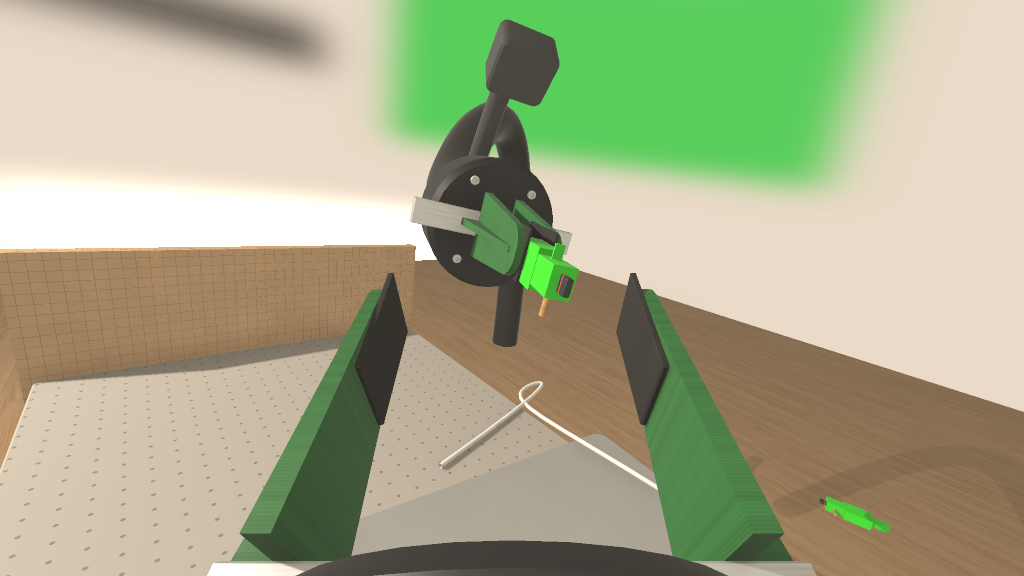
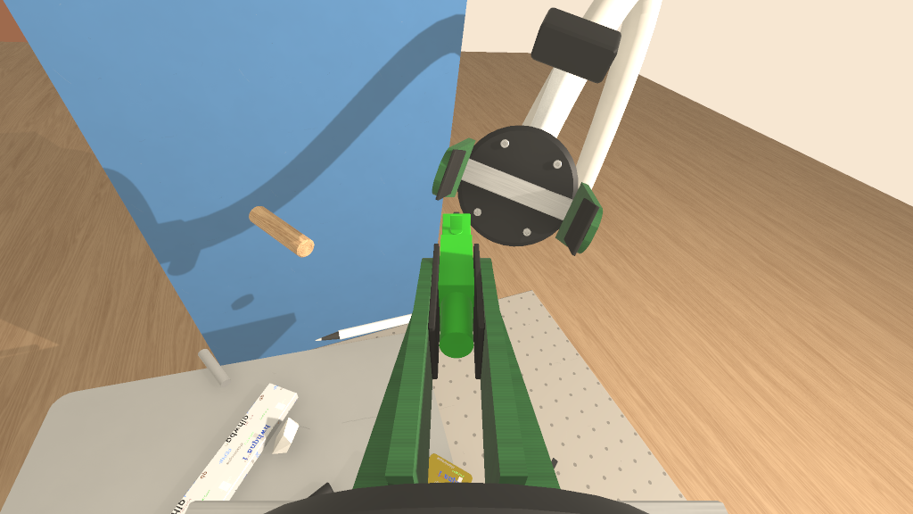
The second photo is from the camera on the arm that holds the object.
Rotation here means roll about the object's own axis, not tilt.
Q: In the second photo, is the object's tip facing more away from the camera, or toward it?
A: away
